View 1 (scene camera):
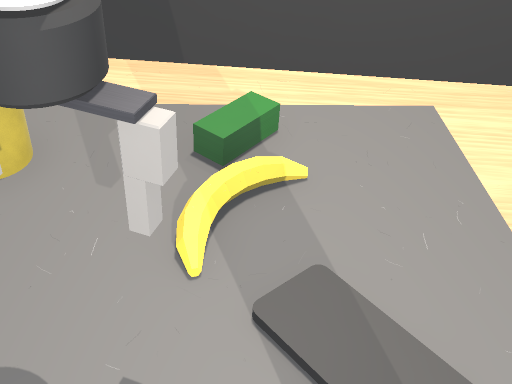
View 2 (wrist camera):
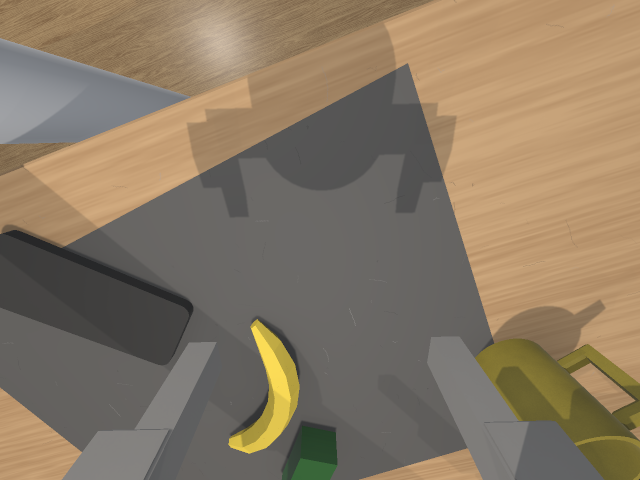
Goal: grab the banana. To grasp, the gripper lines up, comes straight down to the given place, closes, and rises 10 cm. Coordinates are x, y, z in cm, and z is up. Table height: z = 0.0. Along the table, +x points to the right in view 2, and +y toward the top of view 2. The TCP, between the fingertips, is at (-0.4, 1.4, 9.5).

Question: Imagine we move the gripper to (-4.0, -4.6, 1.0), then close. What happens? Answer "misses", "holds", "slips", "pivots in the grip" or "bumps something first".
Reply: slips

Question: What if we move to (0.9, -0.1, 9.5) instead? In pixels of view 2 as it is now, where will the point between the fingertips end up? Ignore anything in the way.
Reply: (349, 373)

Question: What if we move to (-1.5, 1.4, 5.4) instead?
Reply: (305, 300)

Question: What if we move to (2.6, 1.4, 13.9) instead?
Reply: (417, 450)

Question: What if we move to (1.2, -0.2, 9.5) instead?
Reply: (356, 374)
